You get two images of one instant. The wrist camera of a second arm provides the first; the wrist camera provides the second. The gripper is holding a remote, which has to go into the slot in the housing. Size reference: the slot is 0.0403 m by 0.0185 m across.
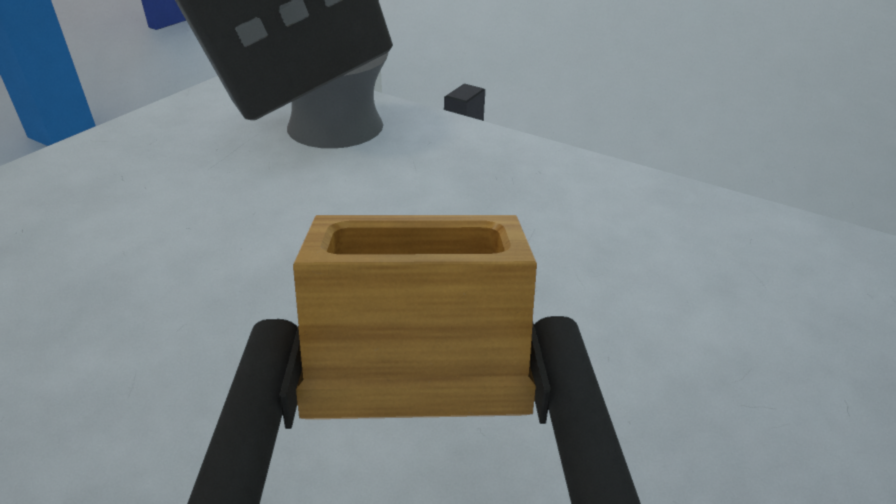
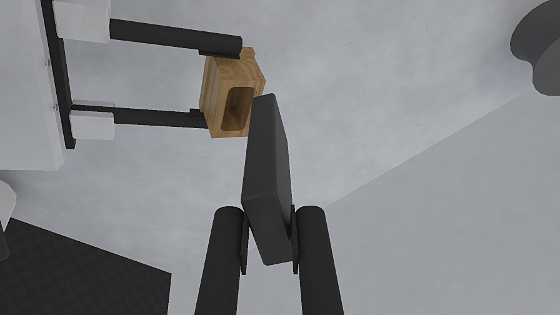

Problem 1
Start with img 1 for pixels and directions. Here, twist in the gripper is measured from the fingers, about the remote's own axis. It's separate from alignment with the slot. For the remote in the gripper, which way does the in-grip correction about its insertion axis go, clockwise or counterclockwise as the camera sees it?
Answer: clockwise
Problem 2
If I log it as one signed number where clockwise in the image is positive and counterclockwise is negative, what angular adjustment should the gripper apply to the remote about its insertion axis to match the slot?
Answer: 26°
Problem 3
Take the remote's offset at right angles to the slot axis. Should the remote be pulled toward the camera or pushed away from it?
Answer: pulled
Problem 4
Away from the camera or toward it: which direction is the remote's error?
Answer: Away from the camera.
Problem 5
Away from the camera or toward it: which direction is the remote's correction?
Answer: Toward the camera.
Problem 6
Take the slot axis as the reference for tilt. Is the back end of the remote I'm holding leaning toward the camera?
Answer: Yes.
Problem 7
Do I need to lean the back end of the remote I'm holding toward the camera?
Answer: No.
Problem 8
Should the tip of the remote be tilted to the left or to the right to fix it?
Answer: The tip should be tilted to the left.
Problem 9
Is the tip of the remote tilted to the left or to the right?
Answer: The tip is tilted to the right.
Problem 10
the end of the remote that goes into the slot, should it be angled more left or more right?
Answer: left
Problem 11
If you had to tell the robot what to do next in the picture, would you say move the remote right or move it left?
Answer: I'd say move it right.
